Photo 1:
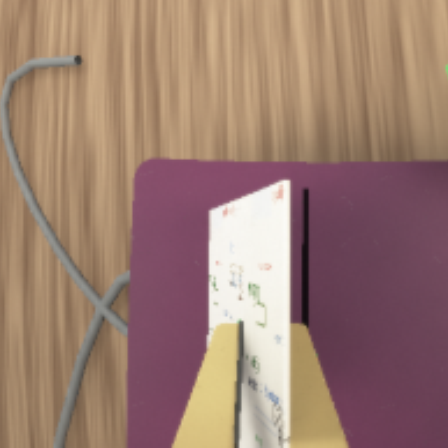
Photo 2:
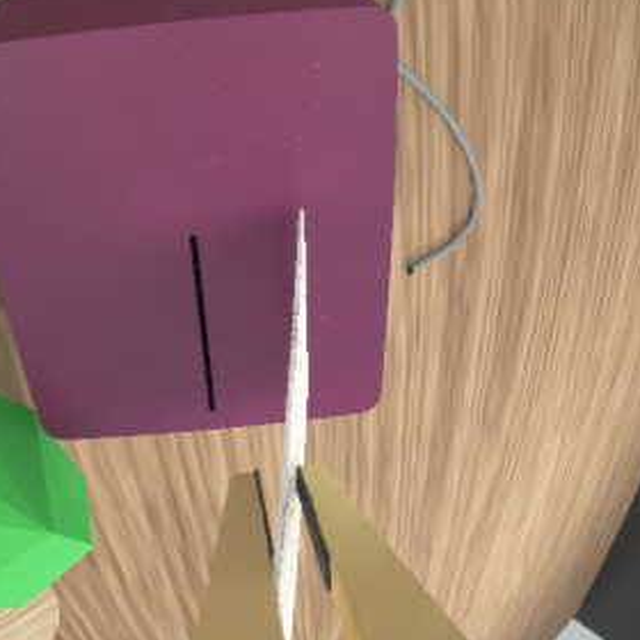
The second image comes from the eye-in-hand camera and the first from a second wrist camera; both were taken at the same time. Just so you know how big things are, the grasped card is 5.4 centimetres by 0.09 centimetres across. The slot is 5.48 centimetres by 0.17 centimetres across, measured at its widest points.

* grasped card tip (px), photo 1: (210, 312)
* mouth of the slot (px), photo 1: (305, 290)
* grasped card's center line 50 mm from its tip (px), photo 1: (244, 332)
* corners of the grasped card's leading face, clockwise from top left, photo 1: (209, 215), (213, 216), (211, 407), (207, 407)
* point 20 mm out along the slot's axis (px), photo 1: (311, 296)
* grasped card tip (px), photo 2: (304, 307)
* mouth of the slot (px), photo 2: (203, 331)
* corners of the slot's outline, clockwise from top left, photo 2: (189, 237), (197, 237), (215, 409), (209, 409)
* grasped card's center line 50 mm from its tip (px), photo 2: (294, 477)
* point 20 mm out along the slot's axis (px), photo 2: (207, 388)
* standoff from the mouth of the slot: 2.6 mm
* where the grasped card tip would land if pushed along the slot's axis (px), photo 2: (302, 301)
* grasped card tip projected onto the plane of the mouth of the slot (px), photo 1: (210, 311)
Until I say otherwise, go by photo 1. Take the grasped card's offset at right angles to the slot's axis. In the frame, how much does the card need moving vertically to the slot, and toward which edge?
5.8 mm, toward the top edge
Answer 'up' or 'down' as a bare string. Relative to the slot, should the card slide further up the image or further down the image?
up
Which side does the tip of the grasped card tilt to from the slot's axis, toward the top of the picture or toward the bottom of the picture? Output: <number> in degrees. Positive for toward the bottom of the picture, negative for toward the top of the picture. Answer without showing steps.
1.1
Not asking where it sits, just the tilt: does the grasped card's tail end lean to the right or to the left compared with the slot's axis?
right
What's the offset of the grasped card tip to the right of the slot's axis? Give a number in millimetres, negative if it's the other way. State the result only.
-24.1
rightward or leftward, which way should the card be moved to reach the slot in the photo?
rightward
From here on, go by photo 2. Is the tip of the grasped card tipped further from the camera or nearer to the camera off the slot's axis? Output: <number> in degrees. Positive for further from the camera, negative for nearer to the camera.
-0.5
